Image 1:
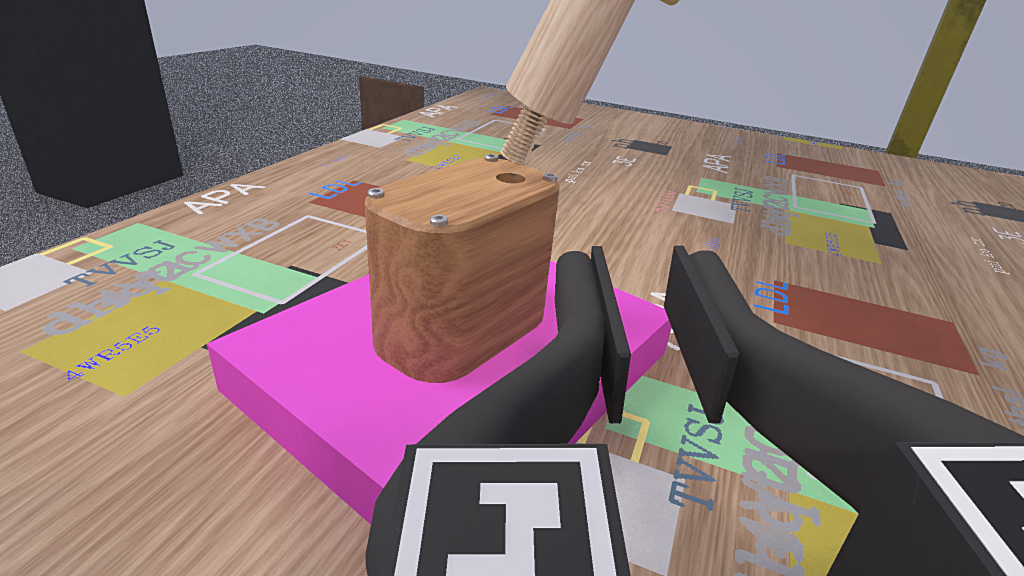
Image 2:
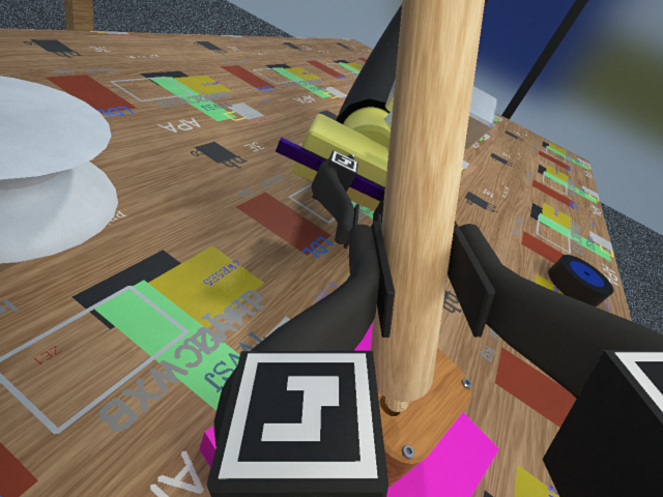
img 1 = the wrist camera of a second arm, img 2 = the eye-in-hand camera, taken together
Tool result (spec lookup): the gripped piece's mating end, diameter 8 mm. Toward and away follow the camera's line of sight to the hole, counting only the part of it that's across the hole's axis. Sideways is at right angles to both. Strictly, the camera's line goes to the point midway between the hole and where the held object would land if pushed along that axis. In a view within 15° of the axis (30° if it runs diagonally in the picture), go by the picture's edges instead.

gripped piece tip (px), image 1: (512, 158)
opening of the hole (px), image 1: (510, 178)
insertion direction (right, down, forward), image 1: [-0.08, 0.86, 0.51]
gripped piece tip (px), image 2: (396, 402)
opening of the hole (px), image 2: (390, 404)
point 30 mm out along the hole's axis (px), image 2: (432, 358)
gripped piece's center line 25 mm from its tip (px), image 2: (402, 355)
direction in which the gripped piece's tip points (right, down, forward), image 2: [0.04, 0.81, 0.59]
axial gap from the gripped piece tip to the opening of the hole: 5.2 mm
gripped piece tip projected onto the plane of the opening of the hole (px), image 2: (390, 409)
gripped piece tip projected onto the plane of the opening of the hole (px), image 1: (510, 176)
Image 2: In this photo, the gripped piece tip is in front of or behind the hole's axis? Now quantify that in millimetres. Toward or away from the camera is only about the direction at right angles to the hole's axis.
in front, 1.5 mm
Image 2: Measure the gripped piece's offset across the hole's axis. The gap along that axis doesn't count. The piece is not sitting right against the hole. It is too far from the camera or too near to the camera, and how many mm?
Too near to the camera, by 1.5 mm.
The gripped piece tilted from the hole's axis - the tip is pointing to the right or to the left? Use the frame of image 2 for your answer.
right
